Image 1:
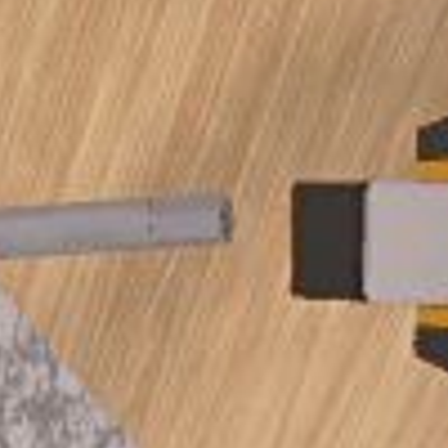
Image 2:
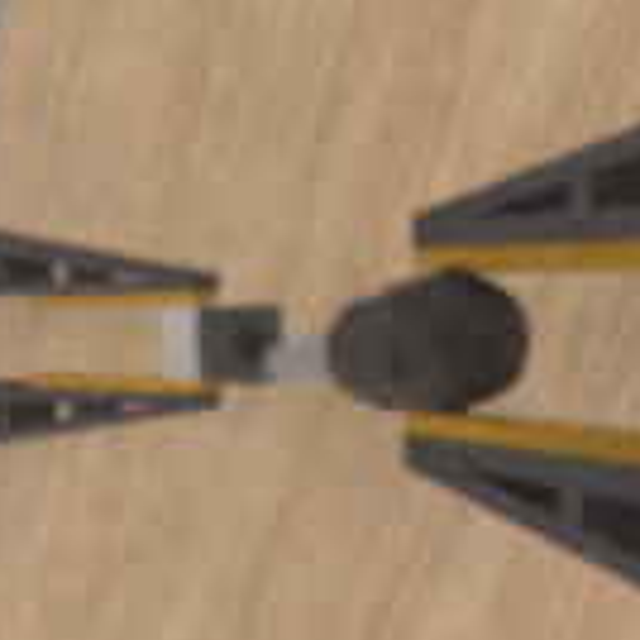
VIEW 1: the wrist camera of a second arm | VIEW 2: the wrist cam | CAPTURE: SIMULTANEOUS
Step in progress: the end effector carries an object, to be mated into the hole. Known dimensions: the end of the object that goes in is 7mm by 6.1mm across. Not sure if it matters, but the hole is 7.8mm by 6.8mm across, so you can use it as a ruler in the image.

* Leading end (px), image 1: (229, 217)
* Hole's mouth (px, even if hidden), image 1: (317, 240)
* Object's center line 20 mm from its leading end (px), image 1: (83, 227)
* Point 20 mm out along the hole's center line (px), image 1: (186, 237)
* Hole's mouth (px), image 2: (252, 345)
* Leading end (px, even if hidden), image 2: (281, 363)
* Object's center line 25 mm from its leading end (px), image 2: (306, 359)
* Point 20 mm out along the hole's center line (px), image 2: (308, 349)
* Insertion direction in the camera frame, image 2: [-0.36, 0.00, 0.93]
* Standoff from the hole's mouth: 1.25 cm
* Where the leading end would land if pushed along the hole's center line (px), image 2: (247, 359)
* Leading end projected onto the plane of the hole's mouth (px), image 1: (313, 218)
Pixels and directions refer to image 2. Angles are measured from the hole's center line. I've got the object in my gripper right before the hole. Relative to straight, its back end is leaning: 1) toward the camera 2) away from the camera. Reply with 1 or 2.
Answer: 1
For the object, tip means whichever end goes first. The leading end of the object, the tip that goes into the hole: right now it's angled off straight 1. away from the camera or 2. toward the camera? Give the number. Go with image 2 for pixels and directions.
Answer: 1
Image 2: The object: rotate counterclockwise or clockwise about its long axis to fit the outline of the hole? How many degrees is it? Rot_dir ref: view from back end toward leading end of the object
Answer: Hard to tell from this view: somewhere between 0 deg and 33 deg counterclockwise. I'd look again from closer, or from another side.
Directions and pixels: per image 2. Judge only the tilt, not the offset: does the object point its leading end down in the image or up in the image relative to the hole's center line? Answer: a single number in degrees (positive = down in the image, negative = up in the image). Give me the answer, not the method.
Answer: +2
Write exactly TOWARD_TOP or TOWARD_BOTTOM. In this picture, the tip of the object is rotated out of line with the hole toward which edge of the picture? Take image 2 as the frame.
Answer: TOWARD_BOTTOM
